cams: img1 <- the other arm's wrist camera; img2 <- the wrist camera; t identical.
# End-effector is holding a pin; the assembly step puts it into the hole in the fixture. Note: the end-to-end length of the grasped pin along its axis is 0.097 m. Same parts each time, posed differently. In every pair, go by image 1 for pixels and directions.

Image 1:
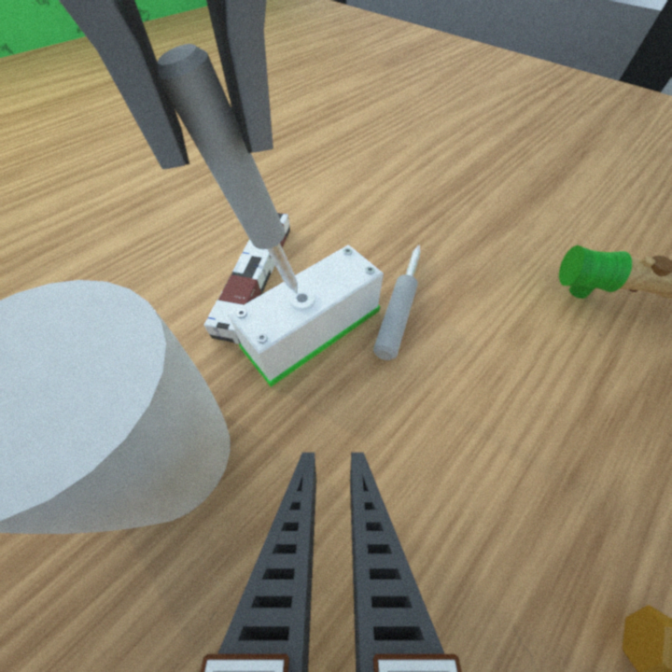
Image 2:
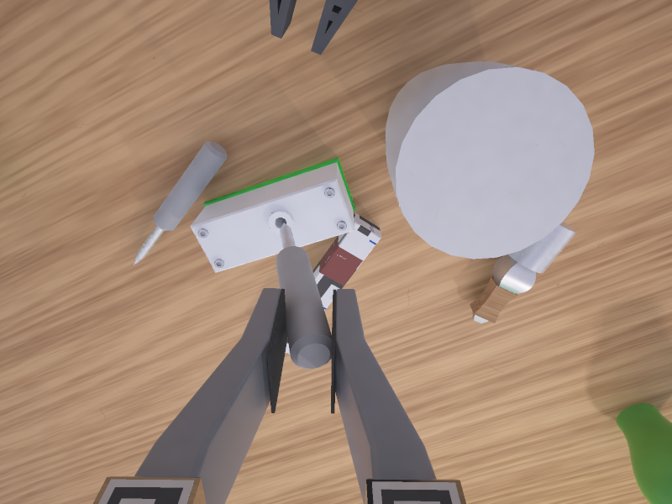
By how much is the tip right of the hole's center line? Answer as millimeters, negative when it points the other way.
-2.2
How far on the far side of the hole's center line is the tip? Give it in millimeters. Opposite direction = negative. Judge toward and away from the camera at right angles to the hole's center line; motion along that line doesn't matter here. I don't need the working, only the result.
-3.8
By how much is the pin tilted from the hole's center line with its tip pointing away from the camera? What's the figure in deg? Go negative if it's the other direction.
1.2

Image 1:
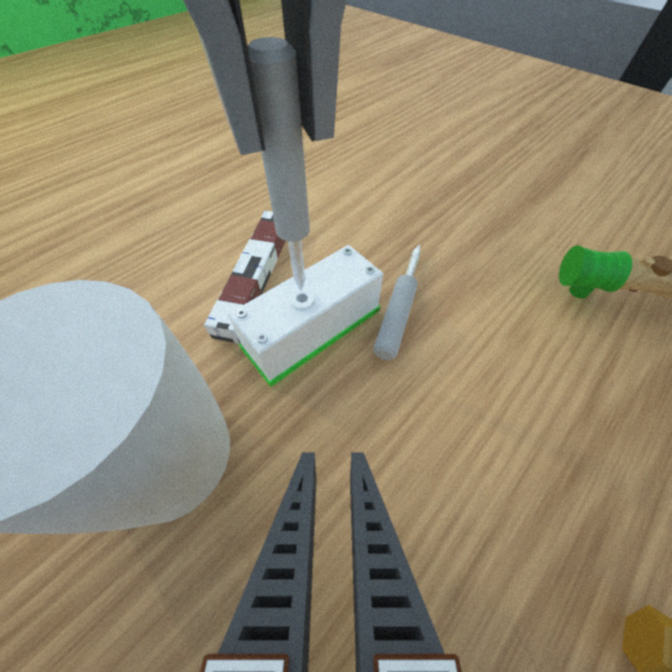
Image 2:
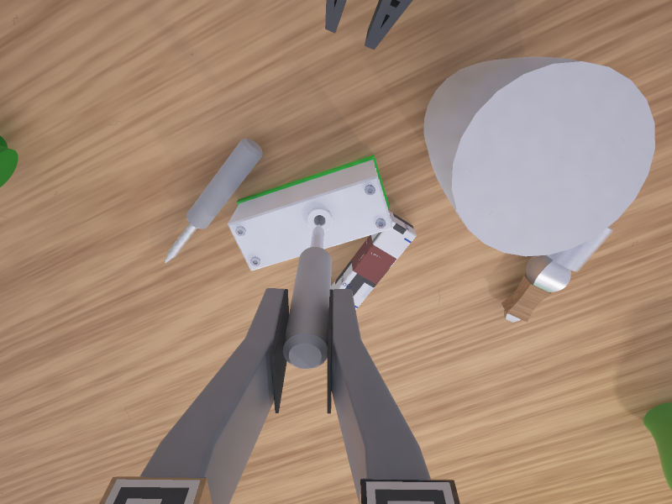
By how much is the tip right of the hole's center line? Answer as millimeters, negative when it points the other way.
0.0
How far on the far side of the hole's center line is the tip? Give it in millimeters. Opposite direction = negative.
0.0
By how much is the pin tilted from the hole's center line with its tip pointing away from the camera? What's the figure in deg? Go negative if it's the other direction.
0.0

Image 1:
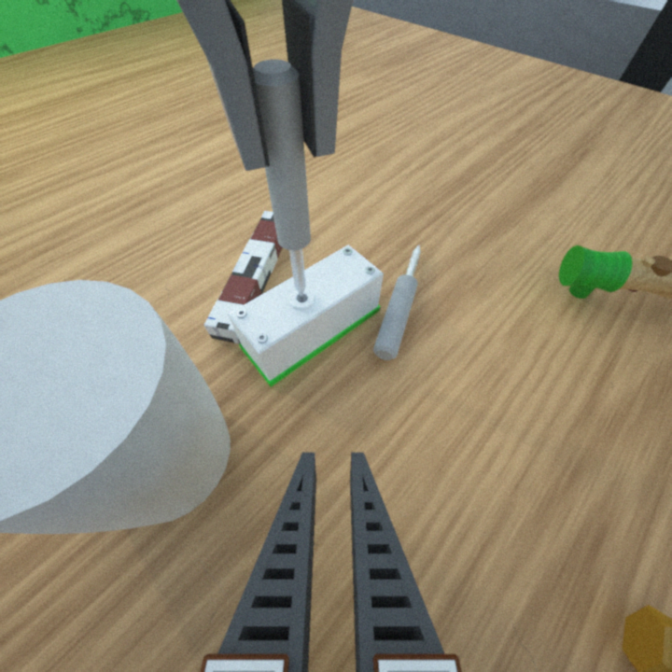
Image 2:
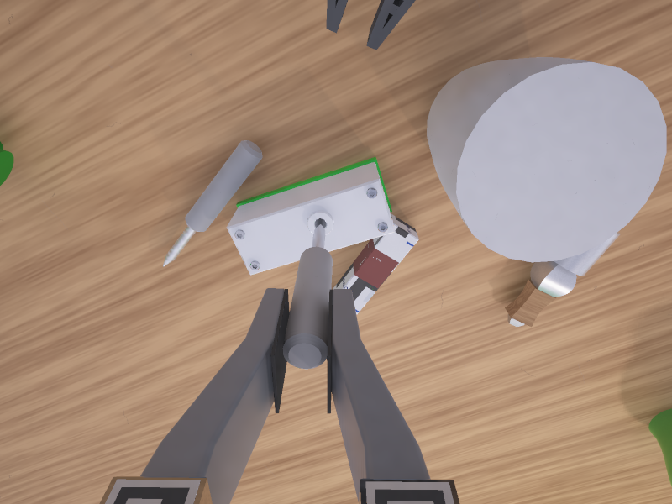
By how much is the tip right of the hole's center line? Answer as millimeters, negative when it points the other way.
-0.2
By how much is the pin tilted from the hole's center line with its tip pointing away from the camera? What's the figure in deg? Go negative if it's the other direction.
-0.1

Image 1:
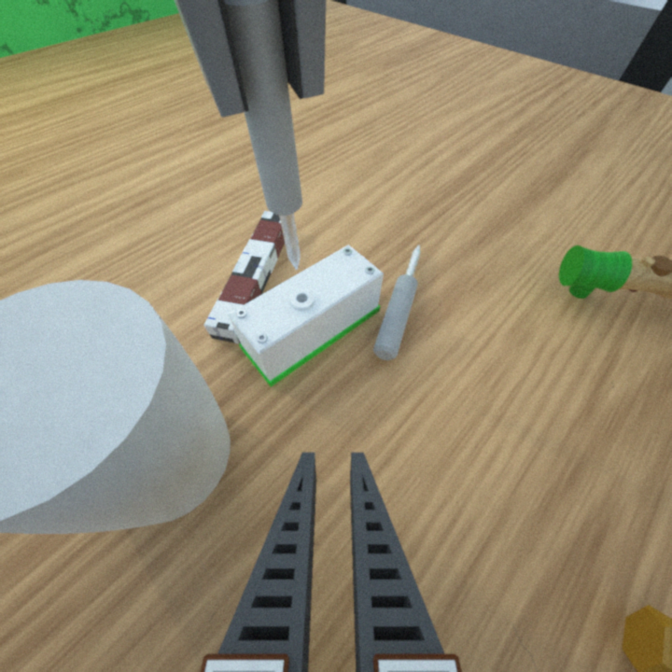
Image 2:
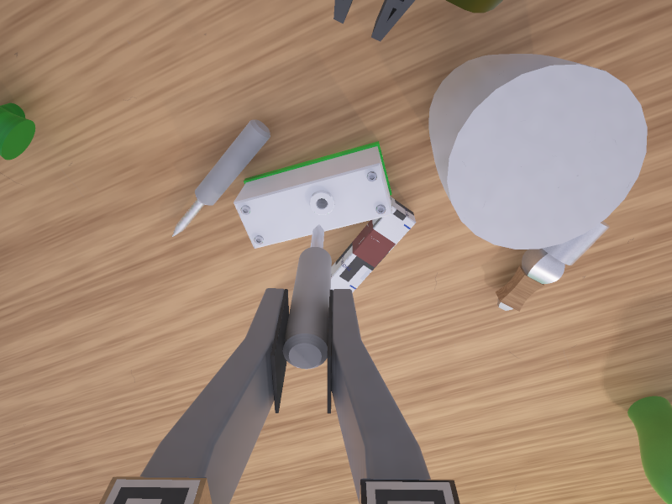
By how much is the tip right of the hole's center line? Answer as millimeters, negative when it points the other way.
-0.8
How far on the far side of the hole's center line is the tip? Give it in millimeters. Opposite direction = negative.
4.0
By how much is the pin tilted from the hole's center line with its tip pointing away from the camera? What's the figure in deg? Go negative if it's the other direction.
3.3

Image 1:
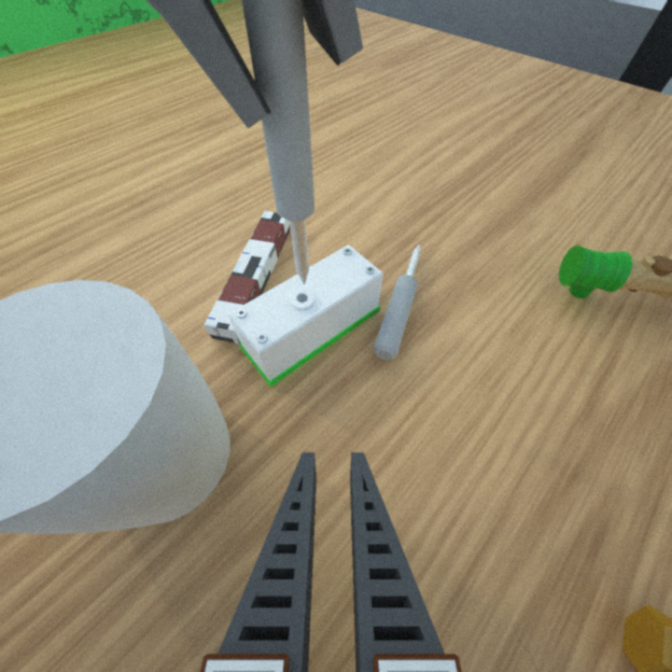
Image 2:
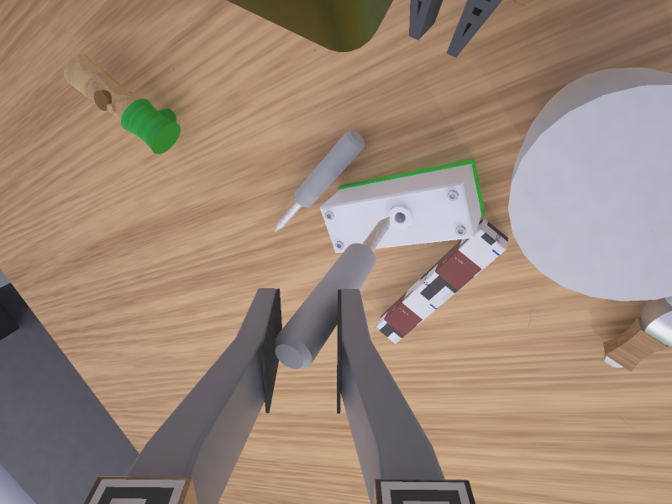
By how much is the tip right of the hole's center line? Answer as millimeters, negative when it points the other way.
1.8
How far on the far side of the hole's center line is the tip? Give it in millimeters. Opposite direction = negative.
-9.1
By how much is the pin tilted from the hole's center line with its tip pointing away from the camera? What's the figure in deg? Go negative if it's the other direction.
-3.1
